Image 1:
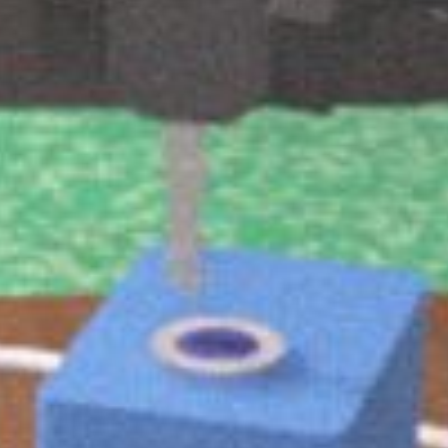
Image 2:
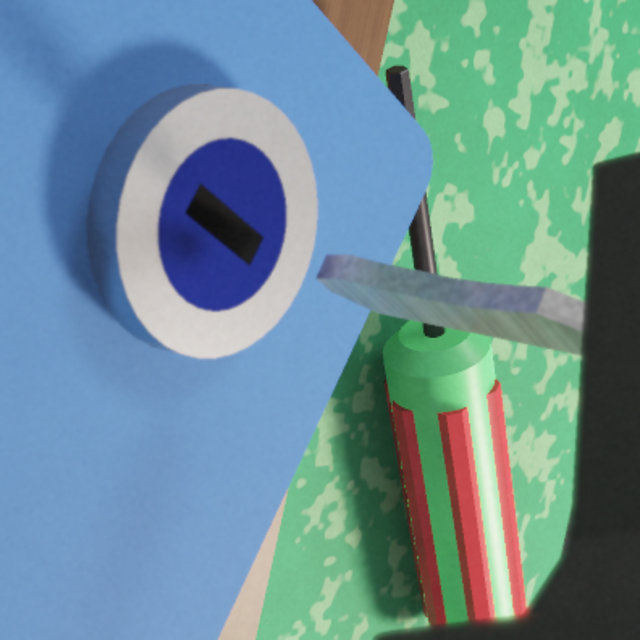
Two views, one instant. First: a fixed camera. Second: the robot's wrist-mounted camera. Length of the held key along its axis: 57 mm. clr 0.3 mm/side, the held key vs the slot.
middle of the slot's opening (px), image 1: (217, 344)
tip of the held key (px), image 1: (192, 294)
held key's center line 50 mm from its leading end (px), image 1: (187, 4)
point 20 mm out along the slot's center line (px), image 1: (222, 229)
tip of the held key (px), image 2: (328, 273)
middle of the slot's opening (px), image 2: (225, 225)
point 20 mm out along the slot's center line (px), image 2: (422, 265)
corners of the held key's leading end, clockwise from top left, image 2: (326, 254), (341, 268), (330, 291), (315, 278)
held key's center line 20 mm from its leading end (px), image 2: (543, 315)
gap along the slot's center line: 8 mm
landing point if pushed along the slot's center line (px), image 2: (256, 257)
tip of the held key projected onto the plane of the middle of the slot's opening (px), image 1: (190, 339)
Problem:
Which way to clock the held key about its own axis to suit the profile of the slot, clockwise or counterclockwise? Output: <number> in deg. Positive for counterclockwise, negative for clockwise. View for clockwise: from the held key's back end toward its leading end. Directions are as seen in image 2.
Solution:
-0.5
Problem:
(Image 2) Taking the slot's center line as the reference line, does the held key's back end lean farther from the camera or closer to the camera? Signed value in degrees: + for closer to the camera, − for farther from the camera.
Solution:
-3.1
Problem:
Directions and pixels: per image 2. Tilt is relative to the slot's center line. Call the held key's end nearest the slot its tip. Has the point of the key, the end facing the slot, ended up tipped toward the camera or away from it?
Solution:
Toward the camera
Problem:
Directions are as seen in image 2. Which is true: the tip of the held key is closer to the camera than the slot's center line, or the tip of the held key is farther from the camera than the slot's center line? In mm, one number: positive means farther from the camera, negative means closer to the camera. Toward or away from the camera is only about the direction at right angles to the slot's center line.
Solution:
4
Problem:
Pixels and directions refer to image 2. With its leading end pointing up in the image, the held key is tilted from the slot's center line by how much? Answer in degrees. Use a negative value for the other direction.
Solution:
-0.7
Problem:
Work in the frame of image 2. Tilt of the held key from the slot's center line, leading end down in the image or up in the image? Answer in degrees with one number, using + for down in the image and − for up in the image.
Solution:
0.7
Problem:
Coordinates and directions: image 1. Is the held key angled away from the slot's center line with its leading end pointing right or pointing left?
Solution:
right
